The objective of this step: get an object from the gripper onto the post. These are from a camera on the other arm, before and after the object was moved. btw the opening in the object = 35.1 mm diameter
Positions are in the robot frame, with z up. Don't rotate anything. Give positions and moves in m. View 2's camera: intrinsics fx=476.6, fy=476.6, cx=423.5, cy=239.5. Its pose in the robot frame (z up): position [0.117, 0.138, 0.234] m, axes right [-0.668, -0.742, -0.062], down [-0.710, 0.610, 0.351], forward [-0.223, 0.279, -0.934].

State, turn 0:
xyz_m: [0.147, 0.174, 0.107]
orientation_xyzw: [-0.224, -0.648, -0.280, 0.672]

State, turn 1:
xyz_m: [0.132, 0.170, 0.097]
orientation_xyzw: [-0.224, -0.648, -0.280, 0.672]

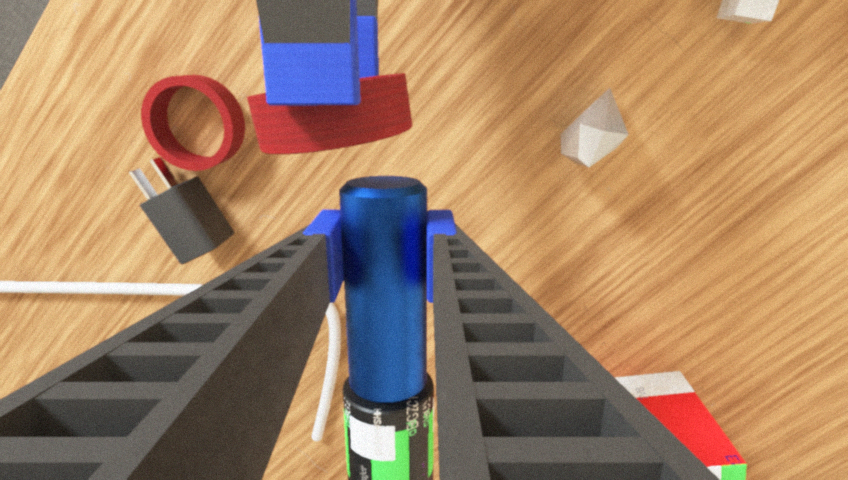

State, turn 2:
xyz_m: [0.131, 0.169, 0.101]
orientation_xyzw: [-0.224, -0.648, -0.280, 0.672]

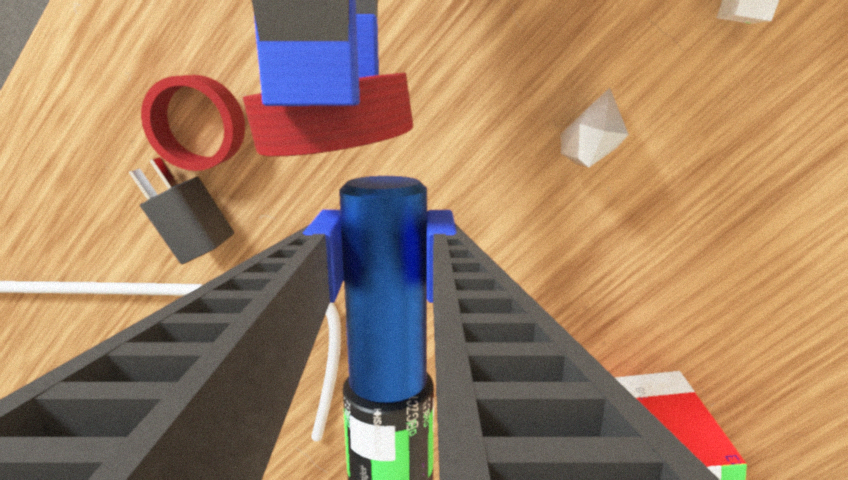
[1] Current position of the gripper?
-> [0.131, 0.169, 0.101]

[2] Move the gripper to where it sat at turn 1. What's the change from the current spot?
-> [0.001, 0.001, -0.004]
